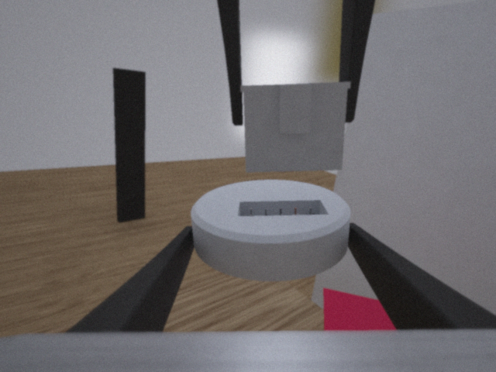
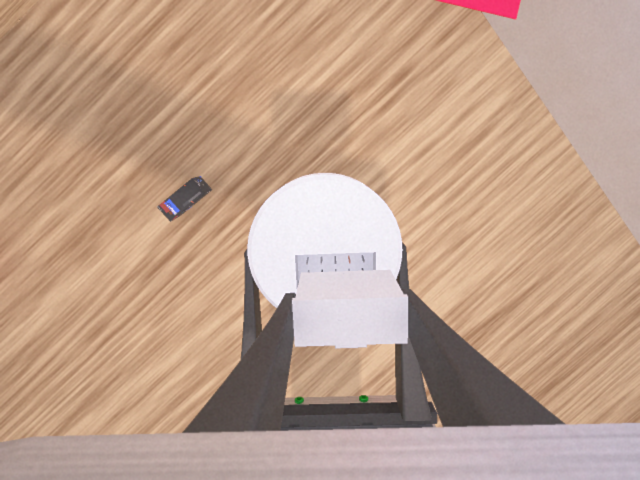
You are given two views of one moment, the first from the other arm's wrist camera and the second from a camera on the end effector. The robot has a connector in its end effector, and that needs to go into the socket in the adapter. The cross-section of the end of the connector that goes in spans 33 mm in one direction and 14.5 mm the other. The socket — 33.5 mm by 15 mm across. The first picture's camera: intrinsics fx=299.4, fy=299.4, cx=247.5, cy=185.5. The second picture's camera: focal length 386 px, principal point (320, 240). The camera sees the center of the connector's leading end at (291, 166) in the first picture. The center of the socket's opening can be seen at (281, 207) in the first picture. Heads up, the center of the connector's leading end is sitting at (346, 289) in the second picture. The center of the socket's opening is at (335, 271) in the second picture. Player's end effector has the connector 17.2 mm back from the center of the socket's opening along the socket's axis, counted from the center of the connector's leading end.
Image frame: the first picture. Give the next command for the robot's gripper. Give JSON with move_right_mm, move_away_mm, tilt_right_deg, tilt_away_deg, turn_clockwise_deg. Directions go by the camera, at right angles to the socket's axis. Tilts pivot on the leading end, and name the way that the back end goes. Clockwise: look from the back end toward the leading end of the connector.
{"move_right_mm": -3.6, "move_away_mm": 1.6, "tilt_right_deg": 0, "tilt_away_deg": 0, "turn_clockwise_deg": 0}
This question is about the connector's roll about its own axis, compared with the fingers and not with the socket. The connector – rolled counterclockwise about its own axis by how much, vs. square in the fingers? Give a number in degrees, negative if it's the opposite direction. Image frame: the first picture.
0
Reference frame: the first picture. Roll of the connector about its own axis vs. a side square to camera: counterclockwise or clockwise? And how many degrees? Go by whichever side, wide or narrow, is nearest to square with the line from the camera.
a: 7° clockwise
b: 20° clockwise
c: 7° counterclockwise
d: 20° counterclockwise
c
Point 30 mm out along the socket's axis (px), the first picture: (281, 130)
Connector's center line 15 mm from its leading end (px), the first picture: (291, 124)
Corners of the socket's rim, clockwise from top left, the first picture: (239, 201), (320, 200), (328, 214), (237, 216)
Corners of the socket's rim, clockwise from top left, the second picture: (294, 255), (375, 252), (376, 286), (296, 289)
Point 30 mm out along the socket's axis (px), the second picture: (337, 297)
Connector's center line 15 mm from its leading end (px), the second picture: (348, 304)
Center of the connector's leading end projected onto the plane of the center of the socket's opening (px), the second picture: (344, 275)
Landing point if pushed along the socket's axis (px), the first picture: (290, 209)
